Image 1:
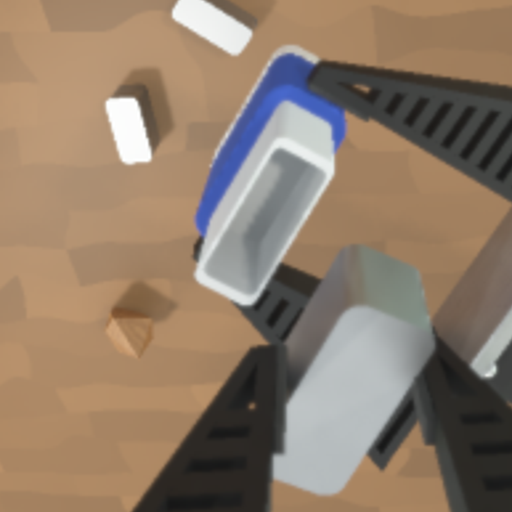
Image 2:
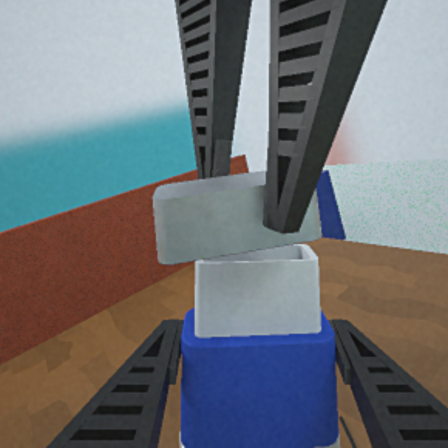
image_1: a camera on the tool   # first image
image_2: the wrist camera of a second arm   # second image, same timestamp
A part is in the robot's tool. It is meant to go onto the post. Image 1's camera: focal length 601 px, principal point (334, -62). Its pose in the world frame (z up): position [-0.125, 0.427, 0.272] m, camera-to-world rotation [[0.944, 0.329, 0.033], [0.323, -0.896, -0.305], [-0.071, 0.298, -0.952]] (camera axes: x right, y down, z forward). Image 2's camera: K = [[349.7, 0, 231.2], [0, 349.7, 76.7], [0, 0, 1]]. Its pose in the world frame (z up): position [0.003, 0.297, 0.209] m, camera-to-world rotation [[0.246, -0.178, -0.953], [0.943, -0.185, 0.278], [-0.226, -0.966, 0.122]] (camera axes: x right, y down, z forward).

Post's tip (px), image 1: (264, 222)
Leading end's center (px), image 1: (339, 332)
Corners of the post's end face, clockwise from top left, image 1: (278, 133), (338, 166), (250, 308), (191, 278)
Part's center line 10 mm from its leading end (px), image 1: (341, 377)
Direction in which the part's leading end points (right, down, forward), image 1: [-0.03, -0.23, 0.97]
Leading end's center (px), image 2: (239, 239)
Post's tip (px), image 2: (255, 253)
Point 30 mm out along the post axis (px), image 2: (253, 159)
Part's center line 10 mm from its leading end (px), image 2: (234, 201)
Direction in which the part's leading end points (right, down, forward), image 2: [0.11, 0.99, -0.09]
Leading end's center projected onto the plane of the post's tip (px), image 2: (239, 284)
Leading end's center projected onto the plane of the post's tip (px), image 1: (337, 293)
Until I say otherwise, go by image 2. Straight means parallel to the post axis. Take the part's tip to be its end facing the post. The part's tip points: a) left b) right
b
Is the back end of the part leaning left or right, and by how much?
Left, 5.9°
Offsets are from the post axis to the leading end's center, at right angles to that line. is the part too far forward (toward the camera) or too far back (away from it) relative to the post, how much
too far forward, 23.2 mm
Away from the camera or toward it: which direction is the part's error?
Toward the camera.
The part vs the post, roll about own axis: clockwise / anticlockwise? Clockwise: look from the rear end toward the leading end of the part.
Anticlockwise
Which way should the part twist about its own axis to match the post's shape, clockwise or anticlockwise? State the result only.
Clockwise
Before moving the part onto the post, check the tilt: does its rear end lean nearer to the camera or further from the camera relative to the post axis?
Nearer
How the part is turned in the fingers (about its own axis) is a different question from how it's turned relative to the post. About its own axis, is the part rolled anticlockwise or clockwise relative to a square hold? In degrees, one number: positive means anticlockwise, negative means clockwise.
-27.1
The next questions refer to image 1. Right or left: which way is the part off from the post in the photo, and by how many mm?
Right, 16.5 mm
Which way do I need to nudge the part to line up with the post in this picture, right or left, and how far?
Left, 16.5 mm
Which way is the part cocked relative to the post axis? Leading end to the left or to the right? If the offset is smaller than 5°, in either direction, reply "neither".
neither
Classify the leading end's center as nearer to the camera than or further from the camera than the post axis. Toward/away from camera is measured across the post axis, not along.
Further
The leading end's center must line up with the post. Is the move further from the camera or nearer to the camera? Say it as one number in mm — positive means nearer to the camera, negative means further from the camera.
17.0
